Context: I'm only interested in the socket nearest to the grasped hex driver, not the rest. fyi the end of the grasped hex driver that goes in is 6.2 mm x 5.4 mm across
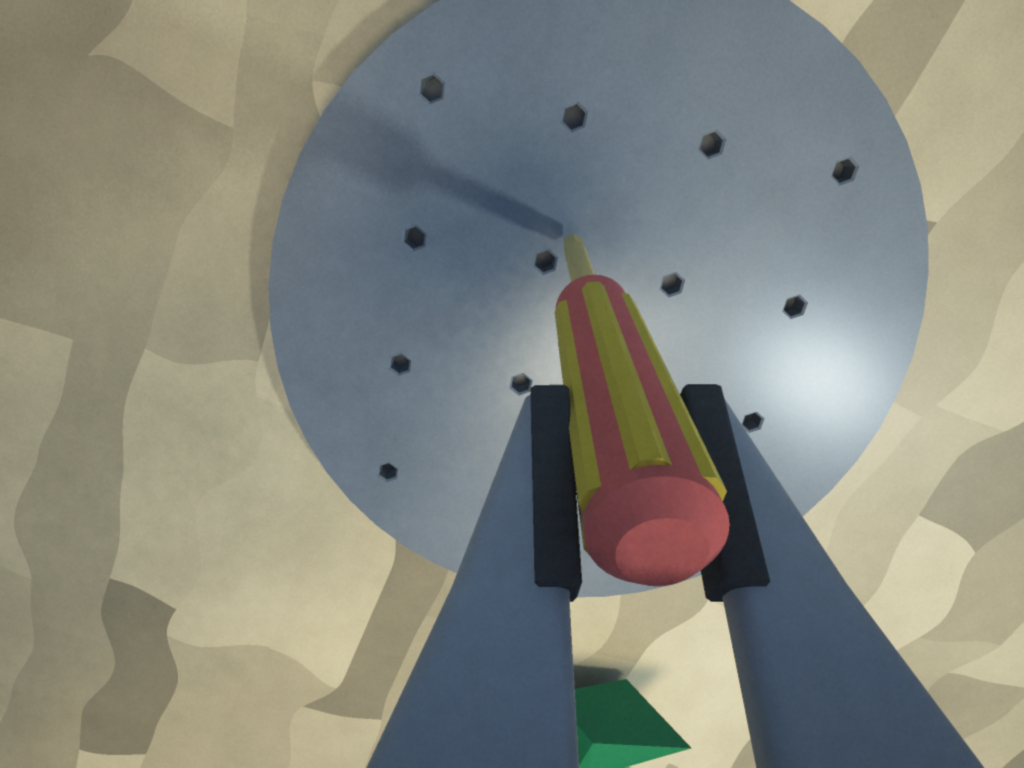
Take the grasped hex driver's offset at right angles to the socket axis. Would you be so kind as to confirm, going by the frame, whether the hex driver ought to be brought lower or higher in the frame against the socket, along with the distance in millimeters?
Lower, 6.7 mm
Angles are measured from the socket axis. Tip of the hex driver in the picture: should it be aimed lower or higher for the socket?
lower
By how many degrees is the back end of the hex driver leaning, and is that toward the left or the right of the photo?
2°, toward the left.
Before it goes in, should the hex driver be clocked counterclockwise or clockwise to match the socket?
clockwise
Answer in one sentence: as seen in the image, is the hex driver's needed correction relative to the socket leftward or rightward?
Its needed correction is leftward.
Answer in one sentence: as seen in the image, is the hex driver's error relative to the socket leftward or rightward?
Its error is rightward.
